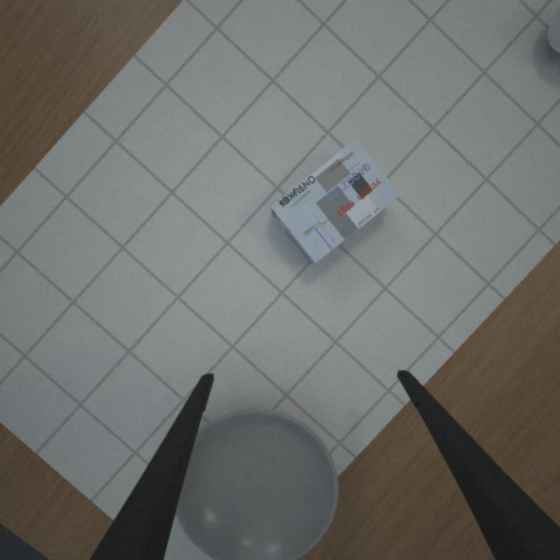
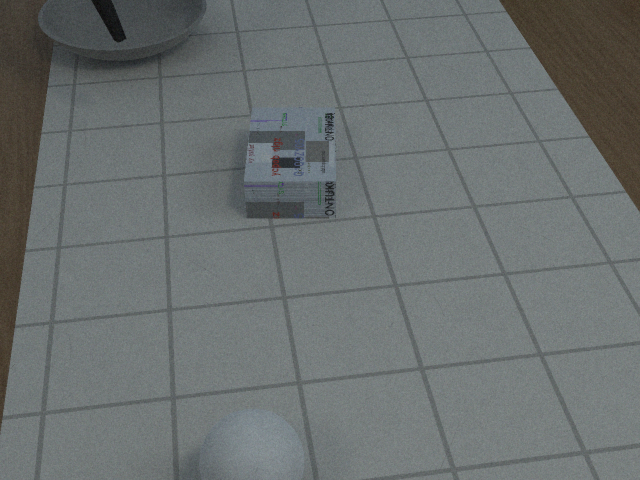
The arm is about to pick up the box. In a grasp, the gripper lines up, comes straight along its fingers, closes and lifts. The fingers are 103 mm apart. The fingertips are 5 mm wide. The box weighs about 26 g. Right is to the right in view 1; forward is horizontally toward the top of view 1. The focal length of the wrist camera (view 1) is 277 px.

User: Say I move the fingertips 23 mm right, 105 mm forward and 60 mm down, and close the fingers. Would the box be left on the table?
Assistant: No

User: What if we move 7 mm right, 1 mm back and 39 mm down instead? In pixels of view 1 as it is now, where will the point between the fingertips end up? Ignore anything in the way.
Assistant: (309, 355)

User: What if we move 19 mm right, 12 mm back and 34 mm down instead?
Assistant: (328, 372)

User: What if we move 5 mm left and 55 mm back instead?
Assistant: (296, 470)

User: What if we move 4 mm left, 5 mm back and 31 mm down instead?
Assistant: (295, 363)

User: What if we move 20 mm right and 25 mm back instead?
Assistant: (341, 418)

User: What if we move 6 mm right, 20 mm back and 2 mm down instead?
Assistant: (316, 408)

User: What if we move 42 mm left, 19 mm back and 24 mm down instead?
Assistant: (237, 389)

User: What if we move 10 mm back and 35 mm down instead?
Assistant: (300, 369)
